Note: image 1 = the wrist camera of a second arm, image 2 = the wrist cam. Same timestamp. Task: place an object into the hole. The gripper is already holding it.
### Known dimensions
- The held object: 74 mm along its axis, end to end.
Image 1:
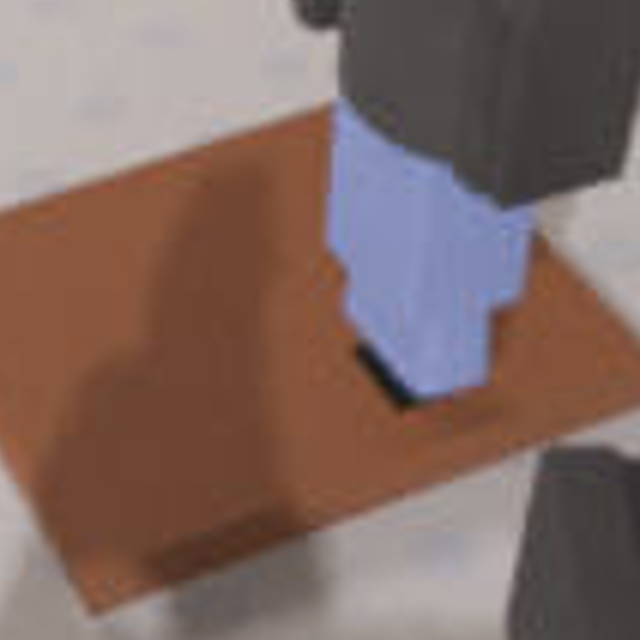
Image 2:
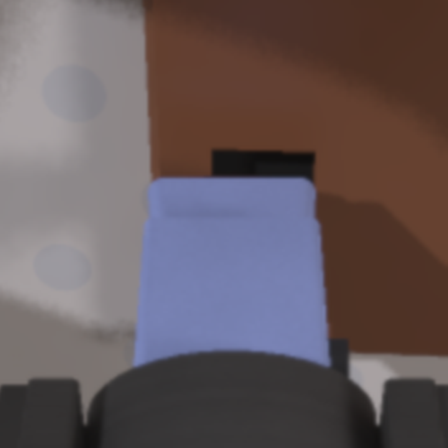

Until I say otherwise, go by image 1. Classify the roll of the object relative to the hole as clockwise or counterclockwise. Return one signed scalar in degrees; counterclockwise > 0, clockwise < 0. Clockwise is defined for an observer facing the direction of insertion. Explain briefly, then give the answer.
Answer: Across its tip, its midline runs from [399, 374] to [422, 367]
Matched to the hole, that would run from [399, 374] to [422, 367]
So it's rolled about 0°
Final answer: 0
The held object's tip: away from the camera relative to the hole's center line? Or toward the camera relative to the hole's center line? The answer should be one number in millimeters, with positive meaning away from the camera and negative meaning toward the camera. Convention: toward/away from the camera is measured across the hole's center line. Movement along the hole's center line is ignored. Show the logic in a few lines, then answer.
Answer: Image 1: tip at [411, 371], hole at [398, 371]
Image 2: tip at [231, 186], hole at [262, 175]
Let g be the gap along the axis, d the offset away from image 1's camera, and s the offset to the right in image 1
s ≈ 1.7 mm
In image 1 it looks 0.1 mm out along the axis: 0.72 g + 0.7 d = 0.1
In image 2 it looks -4.3 mm across the axis (right is positive): 0.87 d - 0.5 s = -4.3
Solving: g = 4.0 mm, d = -4.0 mm
Final answer: -4.0
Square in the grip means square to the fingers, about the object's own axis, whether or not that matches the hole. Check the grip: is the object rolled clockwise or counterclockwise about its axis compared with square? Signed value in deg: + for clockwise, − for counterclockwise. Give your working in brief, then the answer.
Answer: Across its tip, its midline runs from [399, 374] to [422, 367]
Square in the fingers, that would run from [399, 374] to [422, 367]
So it's rolled about 0°
Final answer: 0
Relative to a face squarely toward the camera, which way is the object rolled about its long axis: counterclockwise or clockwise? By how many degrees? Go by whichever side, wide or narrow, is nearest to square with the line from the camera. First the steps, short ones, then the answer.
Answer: Across its tip, its midline runs from [399, 374] to [422, 367]
Square to the camera, that would run from [397, 369] to [424, 372]
So it's rolled about 34° counterclockwise
Final answer: Counterclockwise, 34°
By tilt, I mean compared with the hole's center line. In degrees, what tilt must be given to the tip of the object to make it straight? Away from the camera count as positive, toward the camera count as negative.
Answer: +5°
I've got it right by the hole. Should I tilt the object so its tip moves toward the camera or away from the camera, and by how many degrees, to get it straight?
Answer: Tip away from the camera, 5°
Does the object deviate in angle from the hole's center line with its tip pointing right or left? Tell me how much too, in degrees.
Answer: Left, 2°
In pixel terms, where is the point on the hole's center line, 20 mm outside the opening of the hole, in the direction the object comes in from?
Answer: [404, 264]
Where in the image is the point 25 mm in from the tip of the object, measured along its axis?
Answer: [427, 223]
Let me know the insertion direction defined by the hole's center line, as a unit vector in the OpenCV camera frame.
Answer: [0.06, 0.69, 0.72]
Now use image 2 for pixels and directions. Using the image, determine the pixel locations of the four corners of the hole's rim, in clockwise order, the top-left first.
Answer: [210, 148], [315, 151], [313, 201], [211, 198]
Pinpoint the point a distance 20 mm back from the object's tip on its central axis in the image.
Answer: [231, 281]
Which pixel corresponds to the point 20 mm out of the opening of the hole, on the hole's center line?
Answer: [257, 258]
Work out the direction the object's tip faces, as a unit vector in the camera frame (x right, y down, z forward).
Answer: [0.00, -0.72, 0.69]
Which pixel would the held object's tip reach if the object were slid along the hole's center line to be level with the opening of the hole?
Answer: [233, 170]
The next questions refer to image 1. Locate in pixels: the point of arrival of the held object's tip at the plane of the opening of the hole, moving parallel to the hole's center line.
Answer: [409, 391]
